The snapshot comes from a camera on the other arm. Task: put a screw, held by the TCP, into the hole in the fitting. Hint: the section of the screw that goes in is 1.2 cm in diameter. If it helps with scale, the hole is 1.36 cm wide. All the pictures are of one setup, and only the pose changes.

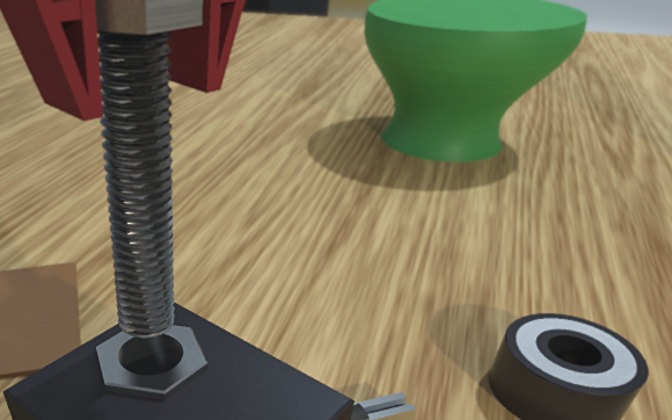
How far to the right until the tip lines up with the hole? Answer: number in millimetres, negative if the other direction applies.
0.2

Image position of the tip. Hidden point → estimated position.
[146, 322]

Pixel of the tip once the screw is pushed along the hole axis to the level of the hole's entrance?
[147, 336]

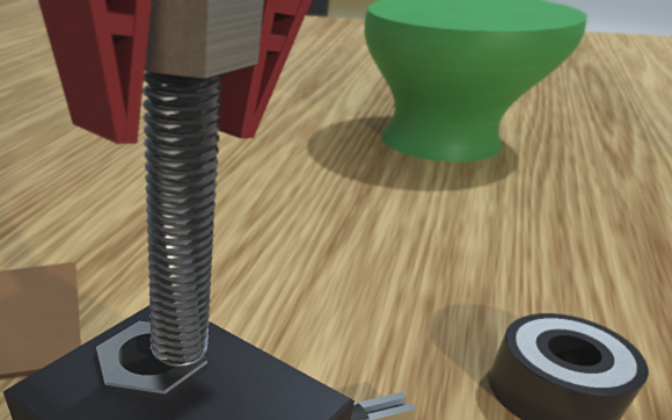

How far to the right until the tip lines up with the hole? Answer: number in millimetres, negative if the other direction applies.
-5.9

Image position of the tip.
[179, 348]

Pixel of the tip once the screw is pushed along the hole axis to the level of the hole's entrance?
[179, 350]

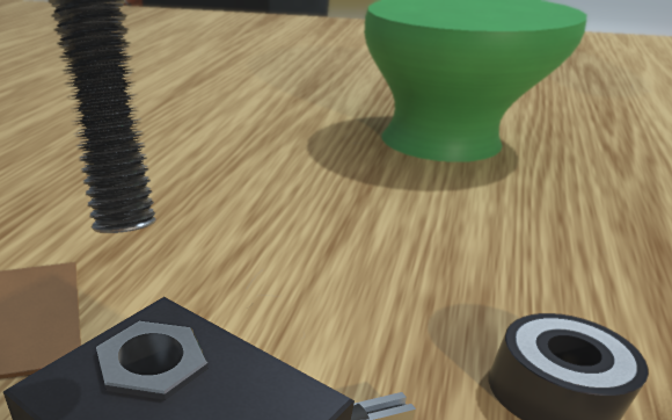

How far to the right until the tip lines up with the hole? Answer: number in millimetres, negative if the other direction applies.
2.2

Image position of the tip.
[124, 225]

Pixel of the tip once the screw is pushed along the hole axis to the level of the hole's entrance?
[138, 342]

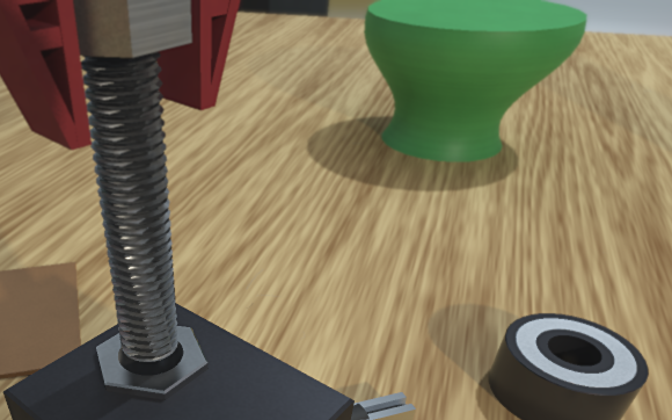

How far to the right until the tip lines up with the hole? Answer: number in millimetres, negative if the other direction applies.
0.0

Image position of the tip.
[149, 344]

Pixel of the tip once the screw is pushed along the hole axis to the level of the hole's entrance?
[150, 353]

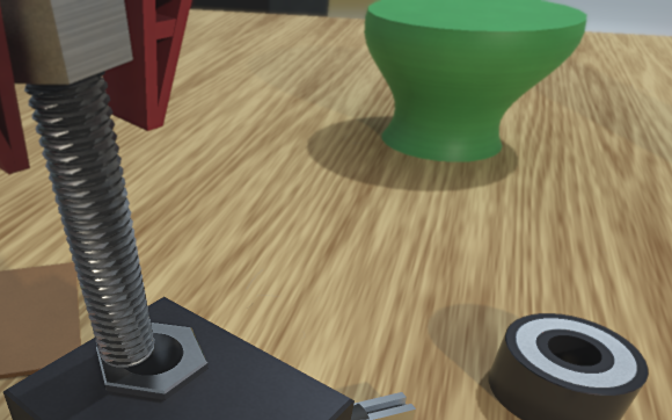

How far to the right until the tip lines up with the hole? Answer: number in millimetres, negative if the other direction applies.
4.7

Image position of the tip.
[127, 348]

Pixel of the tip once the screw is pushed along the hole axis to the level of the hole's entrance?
[127, 351]

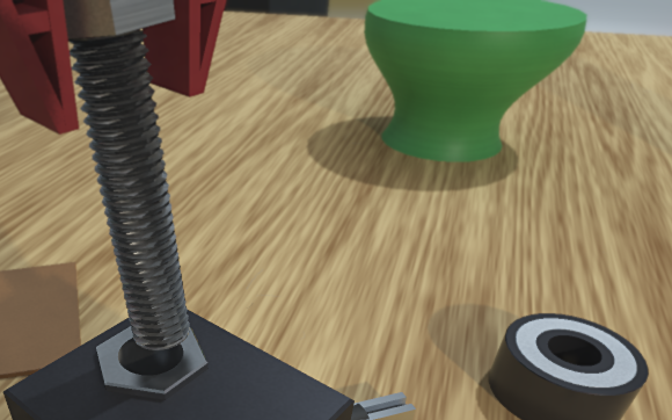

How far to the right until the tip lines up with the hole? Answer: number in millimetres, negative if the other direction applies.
-2.6

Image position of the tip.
[161, 334]

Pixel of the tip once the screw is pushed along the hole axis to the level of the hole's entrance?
[163, 348]

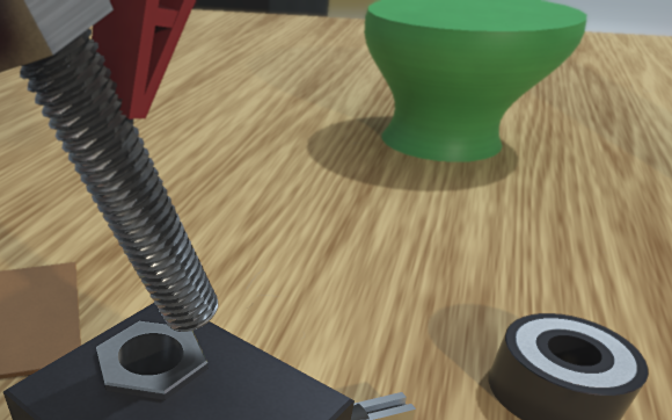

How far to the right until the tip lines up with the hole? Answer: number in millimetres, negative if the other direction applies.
-9.2

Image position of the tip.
[192, 311]

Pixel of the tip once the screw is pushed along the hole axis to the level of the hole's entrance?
[193, 339]

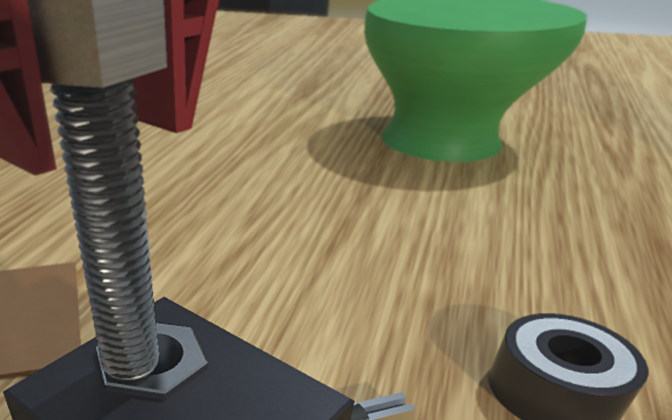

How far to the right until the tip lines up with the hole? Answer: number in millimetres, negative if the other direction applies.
4.4

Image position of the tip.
[130, 361]

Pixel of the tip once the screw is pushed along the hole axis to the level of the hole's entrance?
[130, 364]
